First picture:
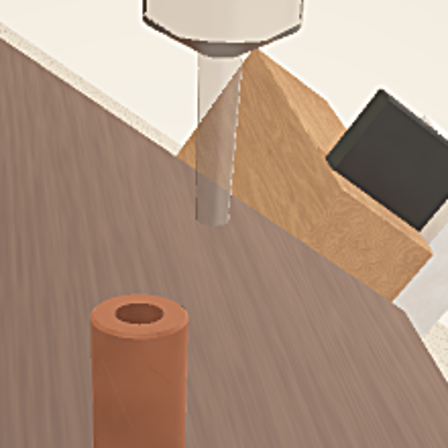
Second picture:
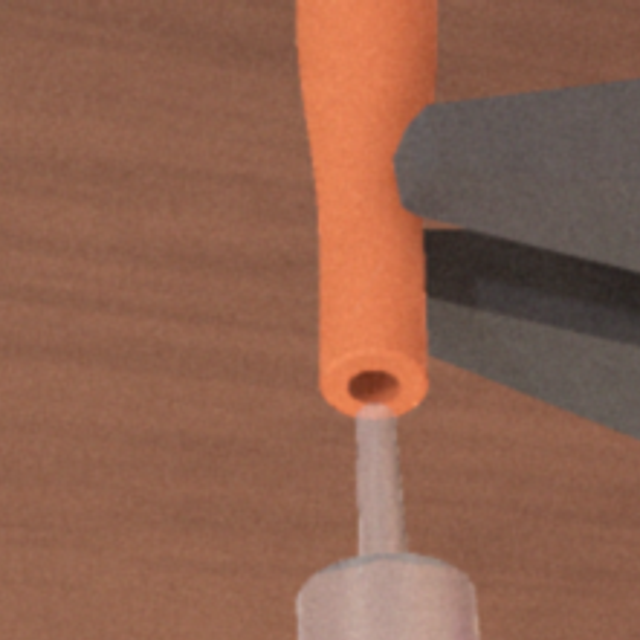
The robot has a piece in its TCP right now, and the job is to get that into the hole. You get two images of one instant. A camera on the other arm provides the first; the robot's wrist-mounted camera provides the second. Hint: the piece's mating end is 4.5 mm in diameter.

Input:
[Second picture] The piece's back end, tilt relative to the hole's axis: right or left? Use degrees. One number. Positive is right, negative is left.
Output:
2

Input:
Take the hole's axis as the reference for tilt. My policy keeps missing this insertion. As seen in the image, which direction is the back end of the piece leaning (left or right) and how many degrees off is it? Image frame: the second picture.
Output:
Right, 2 degrees

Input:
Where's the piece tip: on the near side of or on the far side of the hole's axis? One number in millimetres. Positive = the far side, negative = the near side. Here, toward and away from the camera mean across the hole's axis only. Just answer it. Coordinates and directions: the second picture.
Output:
-8

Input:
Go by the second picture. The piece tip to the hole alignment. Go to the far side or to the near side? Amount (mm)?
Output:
8 mm to the far side

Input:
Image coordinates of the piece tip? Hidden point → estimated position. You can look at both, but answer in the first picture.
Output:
(212, 219)

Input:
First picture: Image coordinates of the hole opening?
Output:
(139, 313)

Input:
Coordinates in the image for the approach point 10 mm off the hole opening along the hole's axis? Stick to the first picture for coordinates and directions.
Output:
(139, 227)

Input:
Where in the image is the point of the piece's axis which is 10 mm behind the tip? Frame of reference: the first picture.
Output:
(216, 127)

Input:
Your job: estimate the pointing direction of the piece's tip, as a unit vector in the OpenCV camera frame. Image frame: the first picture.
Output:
[-0.03, 0.80, 0.60]

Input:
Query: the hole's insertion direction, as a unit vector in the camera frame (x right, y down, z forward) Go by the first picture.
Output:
[-0.02, 0.82, 0.57]

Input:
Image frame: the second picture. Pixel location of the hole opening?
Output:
(374, 387)

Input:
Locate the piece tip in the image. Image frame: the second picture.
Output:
(375, 415)

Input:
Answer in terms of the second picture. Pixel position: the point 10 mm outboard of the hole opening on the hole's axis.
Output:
(375, 468)

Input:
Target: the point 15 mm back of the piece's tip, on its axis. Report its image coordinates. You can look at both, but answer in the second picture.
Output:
(383, 548)

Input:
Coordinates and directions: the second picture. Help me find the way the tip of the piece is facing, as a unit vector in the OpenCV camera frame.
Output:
[-0.07, -0.89, 0.45]

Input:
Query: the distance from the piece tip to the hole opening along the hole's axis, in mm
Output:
10

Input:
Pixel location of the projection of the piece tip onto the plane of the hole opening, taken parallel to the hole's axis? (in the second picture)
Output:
(373, 332)

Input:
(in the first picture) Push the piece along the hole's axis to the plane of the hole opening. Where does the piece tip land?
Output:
(208, 304)

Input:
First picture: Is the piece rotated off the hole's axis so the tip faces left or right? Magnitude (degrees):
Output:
1° left
